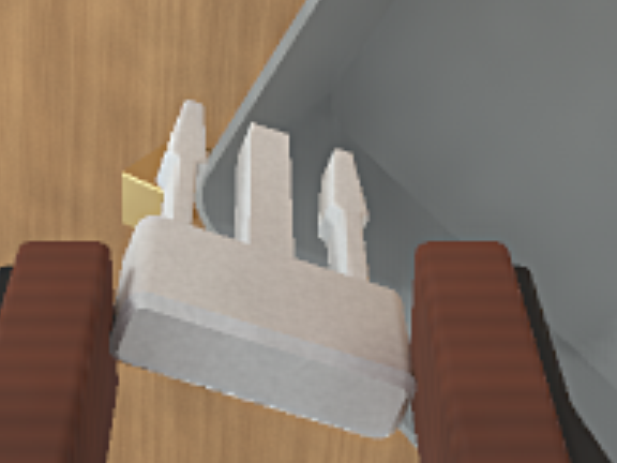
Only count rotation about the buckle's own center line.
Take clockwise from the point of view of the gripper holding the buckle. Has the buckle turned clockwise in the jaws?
Yes
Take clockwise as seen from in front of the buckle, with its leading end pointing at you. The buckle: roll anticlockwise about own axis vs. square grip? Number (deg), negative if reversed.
20
